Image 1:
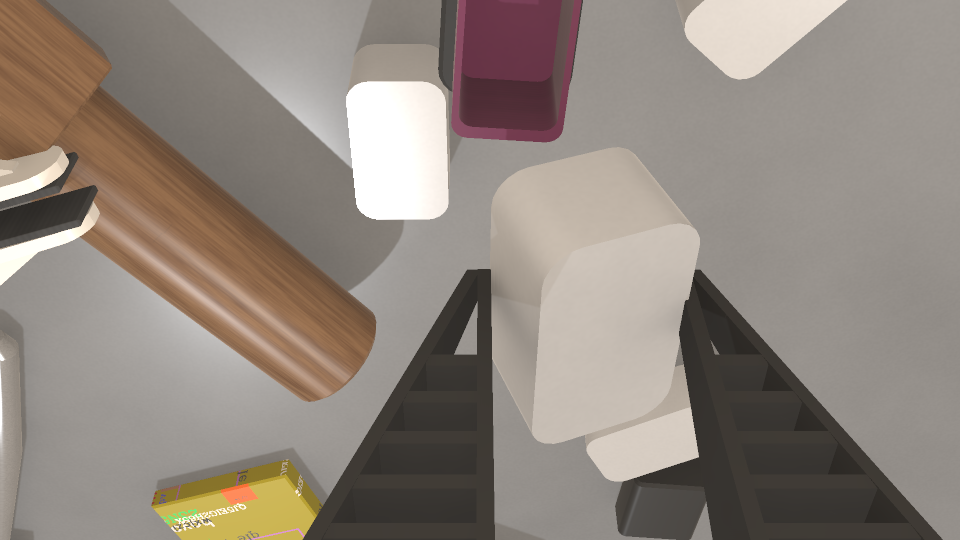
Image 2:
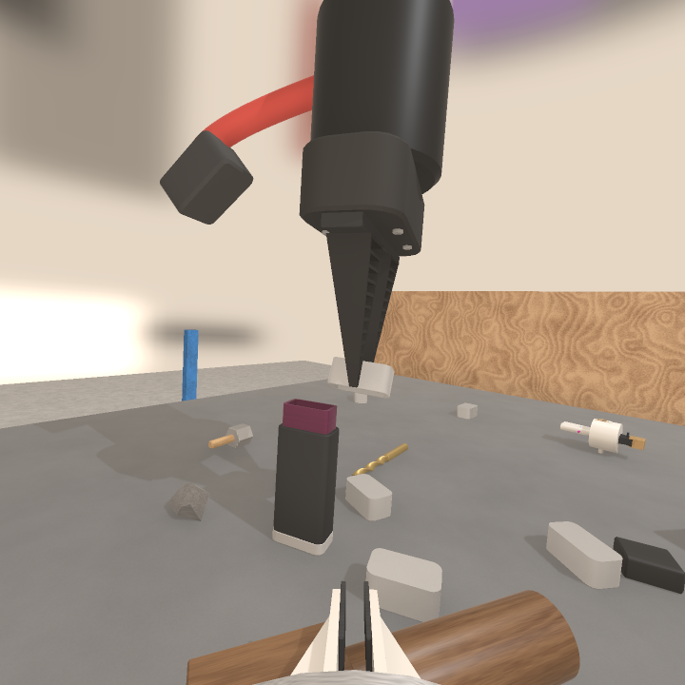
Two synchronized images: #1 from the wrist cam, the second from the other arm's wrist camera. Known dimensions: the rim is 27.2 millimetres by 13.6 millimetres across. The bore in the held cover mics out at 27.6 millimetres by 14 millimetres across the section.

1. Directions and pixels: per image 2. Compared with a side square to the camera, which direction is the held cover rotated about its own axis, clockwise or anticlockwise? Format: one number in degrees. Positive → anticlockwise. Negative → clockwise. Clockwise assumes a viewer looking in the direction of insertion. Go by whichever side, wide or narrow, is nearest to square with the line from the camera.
-14

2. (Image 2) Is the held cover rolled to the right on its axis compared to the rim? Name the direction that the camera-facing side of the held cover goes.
Yes

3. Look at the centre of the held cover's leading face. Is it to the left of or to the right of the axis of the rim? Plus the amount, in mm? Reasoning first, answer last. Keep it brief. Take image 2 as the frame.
Leading end at [358, 390], rim at [310, 404]
Gap along the axis ≈ 9.6 mm
Pushed straight on, it lands at [357, 408]
Its miss has a component of 47.0 px to the right
Scale that way ≈ 1.86 px/mm
Offset = 47.0 / 1.86 = 25.3 mm
=> Right, 25.3 mm

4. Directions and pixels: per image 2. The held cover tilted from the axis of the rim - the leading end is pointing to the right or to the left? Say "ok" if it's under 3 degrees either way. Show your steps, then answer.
Leading end at [358, 390]
10 mm back along its center line: [362, 372]
If it were straight, that would be at [359, 372]
The difference has a component of 3.1 px to the right
At about 1.87 px/mm, that's 3.1 / 1.87 = 1.7 mm
Its rear end leans asin(1.7 / 10) = 10° that way, so its leading end points to the left
=> Left

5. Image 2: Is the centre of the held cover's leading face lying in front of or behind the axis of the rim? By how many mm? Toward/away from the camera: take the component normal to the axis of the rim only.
In front, 2.6 mm

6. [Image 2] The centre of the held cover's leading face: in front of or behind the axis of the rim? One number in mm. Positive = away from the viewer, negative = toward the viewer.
-2.6

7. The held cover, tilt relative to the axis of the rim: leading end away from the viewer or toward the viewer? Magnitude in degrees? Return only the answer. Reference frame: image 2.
Toward, 20 degrees

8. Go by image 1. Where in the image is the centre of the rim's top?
[516, 40]

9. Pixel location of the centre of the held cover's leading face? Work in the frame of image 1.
[559, 261]

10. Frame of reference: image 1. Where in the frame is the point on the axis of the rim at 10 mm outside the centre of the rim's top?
[518, 86]

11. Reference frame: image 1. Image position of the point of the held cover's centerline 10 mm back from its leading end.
[595, 316]

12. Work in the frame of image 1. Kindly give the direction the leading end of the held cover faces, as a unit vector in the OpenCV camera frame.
[-0.36, -0.64, 0.67]

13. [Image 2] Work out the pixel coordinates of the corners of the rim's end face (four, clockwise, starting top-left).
[281, 403], [294, 398], [338, 405], [328, 411]

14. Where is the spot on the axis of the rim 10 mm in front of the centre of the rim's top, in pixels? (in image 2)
[311, 386]

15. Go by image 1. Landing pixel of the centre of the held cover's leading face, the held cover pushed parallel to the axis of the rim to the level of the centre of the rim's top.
[555, 212]
